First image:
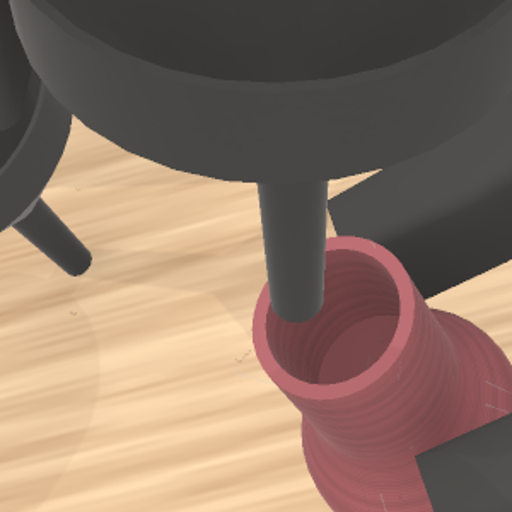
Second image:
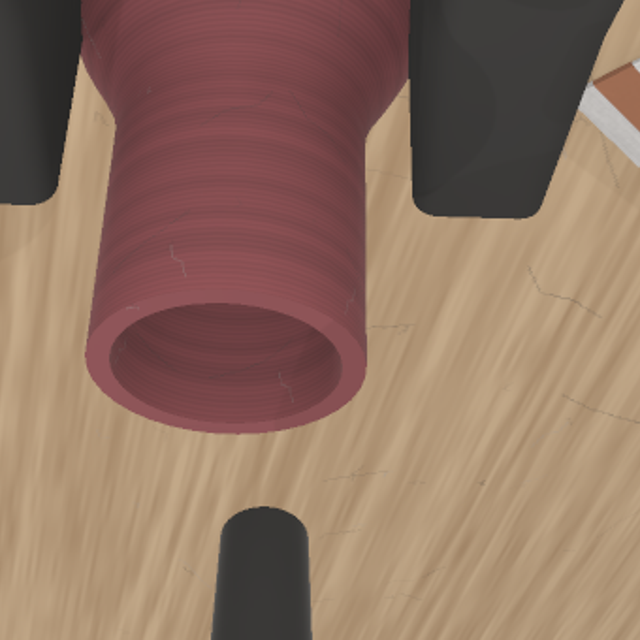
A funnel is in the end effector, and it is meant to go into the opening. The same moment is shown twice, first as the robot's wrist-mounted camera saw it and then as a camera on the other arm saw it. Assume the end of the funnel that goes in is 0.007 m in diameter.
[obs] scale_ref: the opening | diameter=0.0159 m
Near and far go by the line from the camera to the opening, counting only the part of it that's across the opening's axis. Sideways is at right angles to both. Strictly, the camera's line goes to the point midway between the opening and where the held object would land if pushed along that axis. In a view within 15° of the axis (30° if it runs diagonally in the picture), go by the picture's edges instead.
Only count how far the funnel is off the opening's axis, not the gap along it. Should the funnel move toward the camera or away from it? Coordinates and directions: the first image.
away

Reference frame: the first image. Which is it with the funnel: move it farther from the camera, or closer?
Move it farther from the camera, 2.6 mm.

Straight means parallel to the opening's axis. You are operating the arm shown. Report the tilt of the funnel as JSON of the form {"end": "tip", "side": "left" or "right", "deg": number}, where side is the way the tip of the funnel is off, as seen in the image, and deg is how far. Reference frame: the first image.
{"end": "tip", "side": "left", "deg": 17.6}

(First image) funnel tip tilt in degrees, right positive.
-17.6

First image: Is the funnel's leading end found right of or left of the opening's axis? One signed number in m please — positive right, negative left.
-0.0019

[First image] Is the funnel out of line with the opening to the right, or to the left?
left
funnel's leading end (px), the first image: (296, 298)
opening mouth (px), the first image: (332, 314)
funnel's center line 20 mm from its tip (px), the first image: (292, 188)
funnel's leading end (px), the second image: (264, 538)
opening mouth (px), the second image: (225, 366)
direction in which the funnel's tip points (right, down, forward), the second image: [0.01, -0.45, 0.89]
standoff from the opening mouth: 0.0115 m
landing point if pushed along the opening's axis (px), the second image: (271, 375)
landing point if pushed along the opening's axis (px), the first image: (331, 342)

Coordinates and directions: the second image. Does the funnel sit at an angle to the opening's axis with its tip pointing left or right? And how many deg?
0.3 degrees left

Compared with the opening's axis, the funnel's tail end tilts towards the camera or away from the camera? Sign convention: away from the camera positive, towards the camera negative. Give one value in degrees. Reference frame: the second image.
-18.8

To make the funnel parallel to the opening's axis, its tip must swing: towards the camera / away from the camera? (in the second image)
towards

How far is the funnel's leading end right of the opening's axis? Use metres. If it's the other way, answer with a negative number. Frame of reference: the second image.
0.0031

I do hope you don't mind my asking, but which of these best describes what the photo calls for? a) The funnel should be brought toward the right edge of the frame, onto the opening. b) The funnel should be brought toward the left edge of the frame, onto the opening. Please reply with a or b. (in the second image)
b
